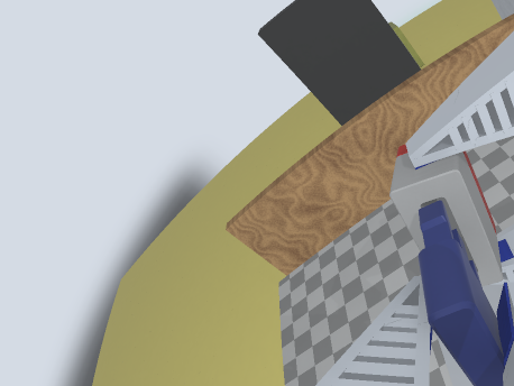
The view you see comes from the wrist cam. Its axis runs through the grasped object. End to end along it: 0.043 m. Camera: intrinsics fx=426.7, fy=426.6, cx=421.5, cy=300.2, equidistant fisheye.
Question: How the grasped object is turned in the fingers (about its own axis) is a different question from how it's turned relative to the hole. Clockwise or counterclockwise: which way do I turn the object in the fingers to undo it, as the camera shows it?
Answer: clockwise
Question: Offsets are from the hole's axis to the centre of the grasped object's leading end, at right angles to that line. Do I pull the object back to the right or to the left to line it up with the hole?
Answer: right
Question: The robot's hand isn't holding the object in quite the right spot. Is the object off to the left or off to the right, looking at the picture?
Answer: It's off to the left.
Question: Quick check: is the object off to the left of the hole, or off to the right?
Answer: It's off to the left.
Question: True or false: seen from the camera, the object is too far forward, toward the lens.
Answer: True
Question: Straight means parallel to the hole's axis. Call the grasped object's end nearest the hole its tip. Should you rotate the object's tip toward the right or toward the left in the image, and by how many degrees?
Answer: Toward the right, 8°
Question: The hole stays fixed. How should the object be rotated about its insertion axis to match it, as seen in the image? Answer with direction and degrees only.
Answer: clockwise 2 degrees
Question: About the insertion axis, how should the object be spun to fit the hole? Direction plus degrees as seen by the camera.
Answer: CW 2°
